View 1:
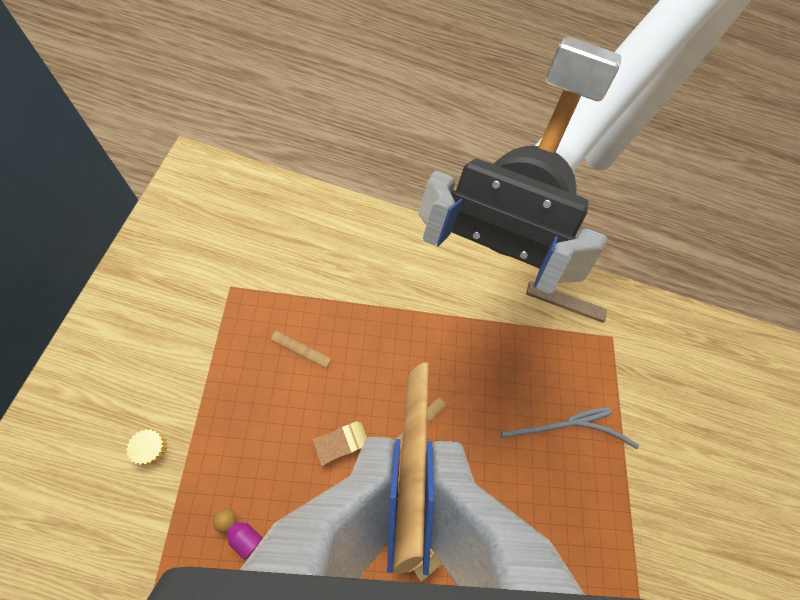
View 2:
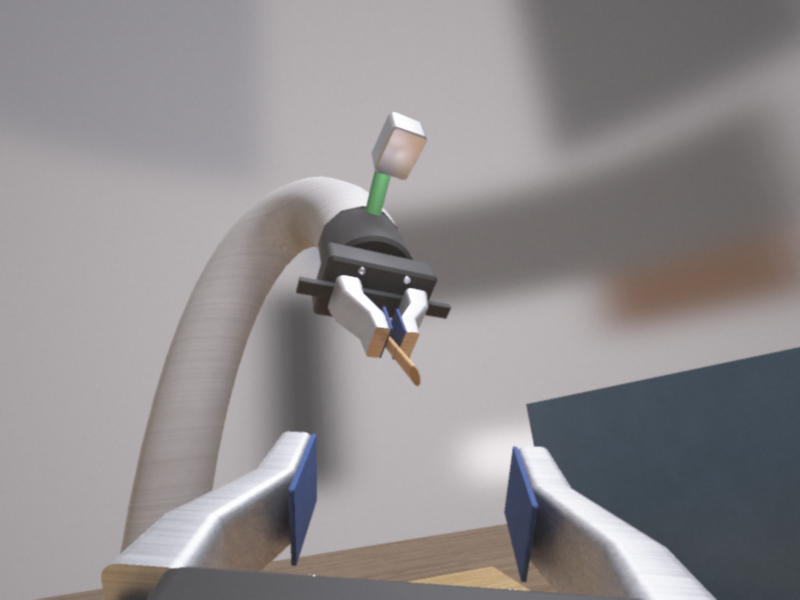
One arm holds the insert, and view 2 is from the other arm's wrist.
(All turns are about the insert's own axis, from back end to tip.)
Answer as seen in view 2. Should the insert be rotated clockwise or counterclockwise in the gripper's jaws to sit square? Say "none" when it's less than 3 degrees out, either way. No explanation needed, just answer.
clockwise
